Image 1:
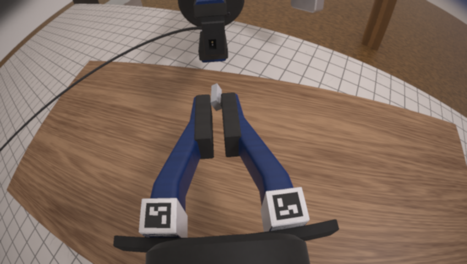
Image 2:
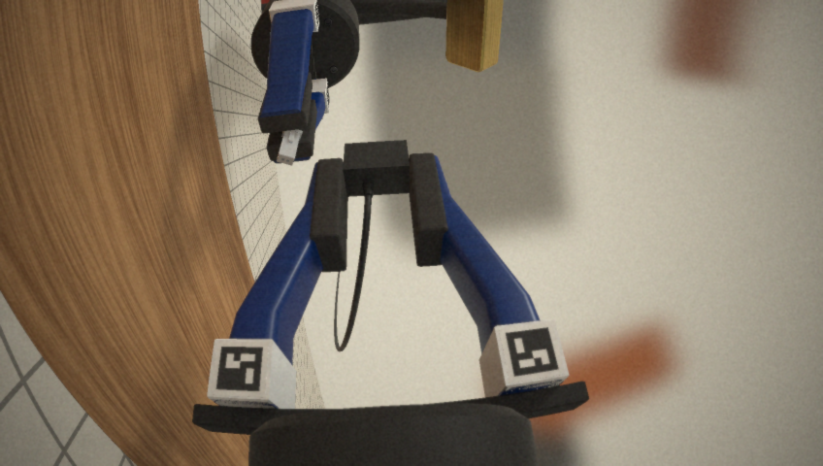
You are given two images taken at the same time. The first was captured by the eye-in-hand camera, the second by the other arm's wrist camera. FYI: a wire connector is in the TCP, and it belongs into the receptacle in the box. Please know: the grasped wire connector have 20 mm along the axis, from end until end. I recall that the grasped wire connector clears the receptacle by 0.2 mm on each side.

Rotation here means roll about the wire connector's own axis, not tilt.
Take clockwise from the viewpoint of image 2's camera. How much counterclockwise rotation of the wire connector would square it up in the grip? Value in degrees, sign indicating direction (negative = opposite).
25.9
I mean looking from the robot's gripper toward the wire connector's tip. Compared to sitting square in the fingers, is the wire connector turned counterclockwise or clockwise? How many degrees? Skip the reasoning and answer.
Counterclockwise, 25.9°
